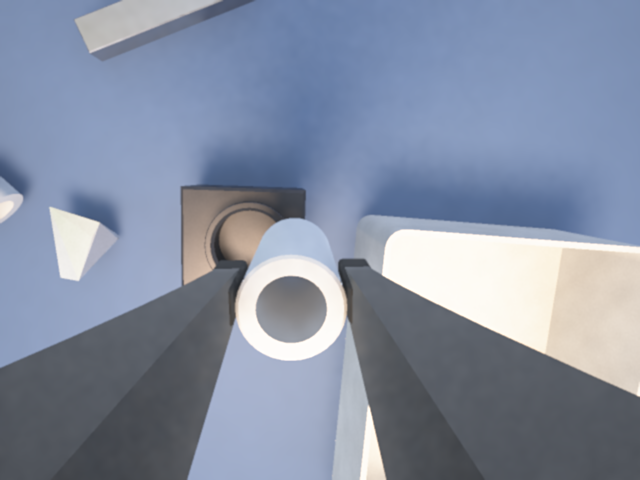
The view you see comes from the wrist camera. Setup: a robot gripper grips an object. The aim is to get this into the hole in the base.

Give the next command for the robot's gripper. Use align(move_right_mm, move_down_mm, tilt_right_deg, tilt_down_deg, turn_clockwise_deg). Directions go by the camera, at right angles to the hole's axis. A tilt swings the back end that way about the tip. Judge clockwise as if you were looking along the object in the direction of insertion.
align(-20.1, -0.1, 2, -3, 0)
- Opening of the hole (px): (249, 246)
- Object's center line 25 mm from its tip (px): (293, 270)
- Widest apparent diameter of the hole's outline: 71 px
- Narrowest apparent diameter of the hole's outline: 69 px
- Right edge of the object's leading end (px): (330, 253)
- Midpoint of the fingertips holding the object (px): (293, 273)
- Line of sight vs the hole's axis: 10.8 degrees
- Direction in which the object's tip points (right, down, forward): [-0.04, -0.19, 0.98]

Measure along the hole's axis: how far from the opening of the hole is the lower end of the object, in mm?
Can't tell exactly when looking along the axis: roughly 13 to 33 mm. A side view would help.
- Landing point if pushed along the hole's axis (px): (293, 245)
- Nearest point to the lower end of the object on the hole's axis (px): (245, 254)
